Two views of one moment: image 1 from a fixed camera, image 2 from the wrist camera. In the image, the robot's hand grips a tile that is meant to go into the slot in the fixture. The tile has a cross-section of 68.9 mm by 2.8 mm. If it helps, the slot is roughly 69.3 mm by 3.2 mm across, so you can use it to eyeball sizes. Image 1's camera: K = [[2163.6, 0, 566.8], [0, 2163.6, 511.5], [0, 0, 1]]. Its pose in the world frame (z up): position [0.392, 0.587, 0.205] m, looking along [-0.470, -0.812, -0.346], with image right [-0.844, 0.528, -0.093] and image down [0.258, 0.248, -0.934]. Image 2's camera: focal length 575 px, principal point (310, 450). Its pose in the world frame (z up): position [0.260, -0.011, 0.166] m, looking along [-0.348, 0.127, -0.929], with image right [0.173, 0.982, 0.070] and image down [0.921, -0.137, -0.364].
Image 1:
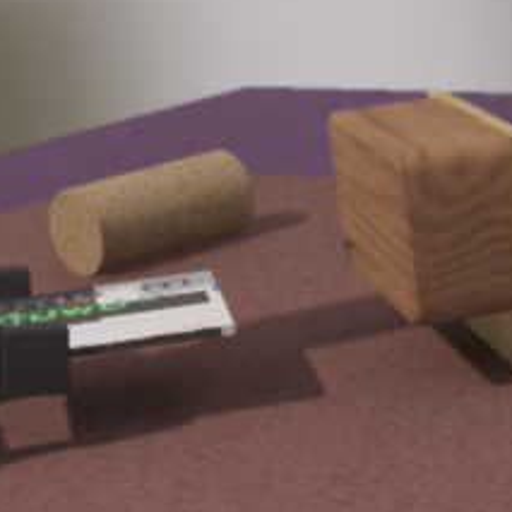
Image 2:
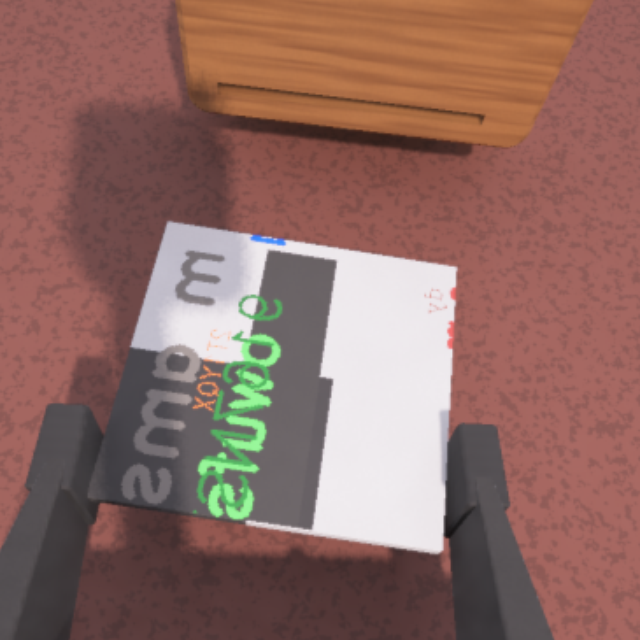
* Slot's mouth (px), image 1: (372, 265)
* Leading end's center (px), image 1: (222, 300)
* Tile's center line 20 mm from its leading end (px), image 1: (152, 310)
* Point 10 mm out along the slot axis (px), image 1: (338, 270)
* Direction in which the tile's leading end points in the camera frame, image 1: [0.97, -0.16, 0.20]
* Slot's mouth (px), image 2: (351, 104)
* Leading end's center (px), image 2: (312, 248)
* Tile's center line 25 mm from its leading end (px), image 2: (297, 336)
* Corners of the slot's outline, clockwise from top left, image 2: (217, 82), (485, 114), (481, 126), (218, 94)
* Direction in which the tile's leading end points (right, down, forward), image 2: [0.14, -0.92, 0.38]
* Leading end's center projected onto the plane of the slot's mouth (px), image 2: (324, 117)
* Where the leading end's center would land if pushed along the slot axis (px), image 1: (369, 276)
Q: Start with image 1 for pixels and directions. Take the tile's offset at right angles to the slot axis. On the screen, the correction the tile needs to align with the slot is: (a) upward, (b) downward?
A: (a) upward
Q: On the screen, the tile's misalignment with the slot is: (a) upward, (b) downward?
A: (b) downward
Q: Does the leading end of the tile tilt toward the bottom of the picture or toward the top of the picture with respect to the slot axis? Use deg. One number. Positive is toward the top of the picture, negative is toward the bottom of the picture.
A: -1.1
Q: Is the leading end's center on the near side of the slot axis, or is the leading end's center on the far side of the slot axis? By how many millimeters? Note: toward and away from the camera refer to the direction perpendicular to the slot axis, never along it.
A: 7 mm to the far side
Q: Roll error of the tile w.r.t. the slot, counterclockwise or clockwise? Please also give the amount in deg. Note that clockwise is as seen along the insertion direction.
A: 0.0°
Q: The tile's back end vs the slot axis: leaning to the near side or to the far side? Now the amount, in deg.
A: 3.2° to the far side
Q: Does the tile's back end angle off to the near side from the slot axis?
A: No
